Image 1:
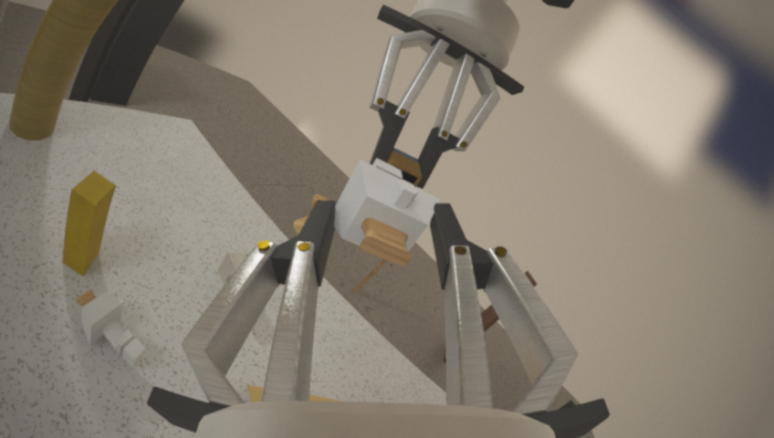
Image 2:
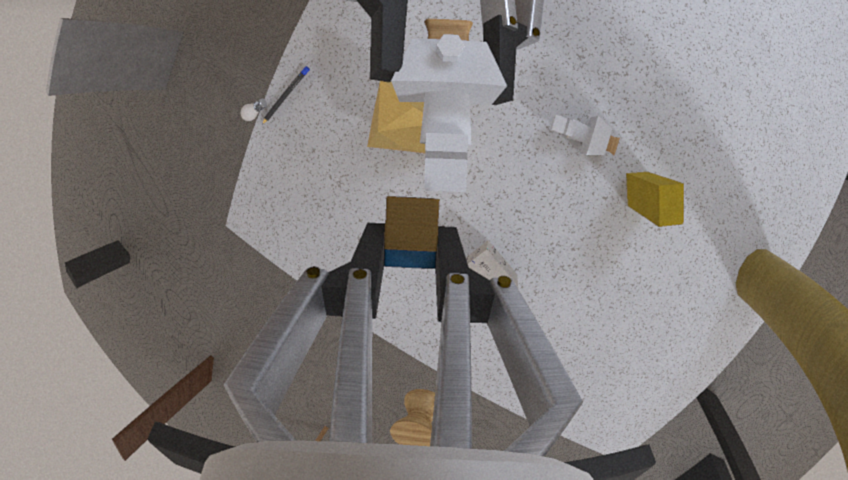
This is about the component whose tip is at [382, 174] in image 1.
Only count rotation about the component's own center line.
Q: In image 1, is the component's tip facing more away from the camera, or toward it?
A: away
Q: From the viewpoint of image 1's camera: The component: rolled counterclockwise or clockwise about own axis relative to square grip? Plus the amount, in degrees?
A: 28° clockwise
